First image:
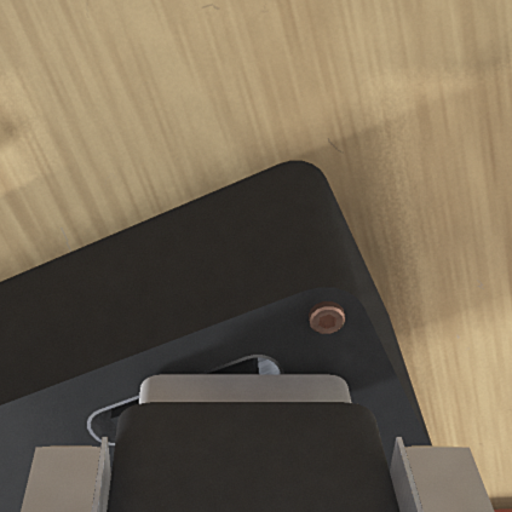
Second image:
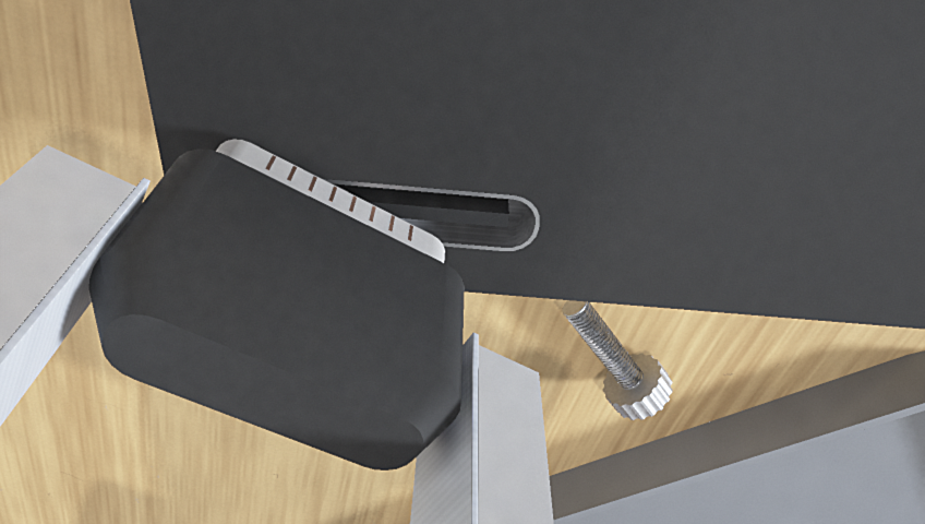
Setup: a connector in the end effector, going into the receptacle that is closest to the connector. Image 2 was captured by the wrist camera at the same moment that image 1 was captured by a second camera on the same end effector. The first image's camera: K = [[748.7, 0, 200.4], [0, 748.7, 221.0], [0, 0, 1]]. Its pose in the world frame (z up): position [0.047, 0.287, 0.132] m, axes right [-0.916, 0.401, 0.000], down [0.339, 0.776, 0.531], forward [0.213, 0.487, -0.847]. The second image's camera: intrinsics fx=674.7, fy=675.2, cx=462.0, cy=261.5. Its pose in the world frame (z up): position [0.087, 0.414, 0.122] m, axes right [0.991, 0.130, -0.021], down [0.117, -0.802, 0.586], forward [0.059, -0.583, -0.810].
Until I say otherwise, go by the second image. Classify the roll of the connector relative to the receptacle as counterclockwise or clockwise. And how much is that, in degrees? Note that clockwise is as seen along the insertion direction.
clockwise, 26 deg
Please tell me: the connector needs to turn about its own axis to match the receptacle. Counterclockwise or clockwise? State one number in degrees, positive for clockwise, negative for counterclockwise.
-26
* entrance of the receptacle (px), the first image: [183, 401]
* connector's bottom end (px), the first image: [243, 390]
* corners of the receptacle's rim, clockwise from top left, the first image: [82, 418], [267, 351], [287, 385], [106, 447]
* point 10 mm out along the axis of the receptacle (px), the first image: [182, 451]
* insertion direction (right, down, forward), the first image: [0.00, -0.53, 0.85]
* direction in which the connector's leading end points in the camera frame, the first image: [0.00, -0.53, 0.85]
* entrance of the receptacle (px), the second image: [412, 215]
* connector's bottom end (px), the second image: [334, 210]
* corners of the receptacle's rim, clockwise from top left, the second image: [288, 179], [538, 201], [529, 249], [291, 229]
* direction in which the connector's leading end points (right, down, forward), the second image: [0.02, -0.59, 0.81]
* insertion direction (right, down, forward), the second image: [0.02, -0.59, 0.81]
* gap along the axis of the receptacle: 1 mm
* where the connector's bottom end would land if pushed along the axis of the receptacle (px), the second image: [336, 204]
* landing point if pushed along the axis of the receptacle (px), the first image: [243, 384]
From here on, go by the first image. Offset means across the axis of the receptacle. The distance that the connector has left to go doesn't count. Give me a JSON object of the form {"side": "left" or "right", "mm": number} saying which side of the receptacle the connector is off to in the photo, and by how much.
{"side": "right", "mm": 10}
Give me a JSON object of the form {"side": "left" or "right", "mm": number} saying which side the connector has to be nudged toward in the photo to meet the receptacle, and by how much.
{"side": "left", "mm": 10}
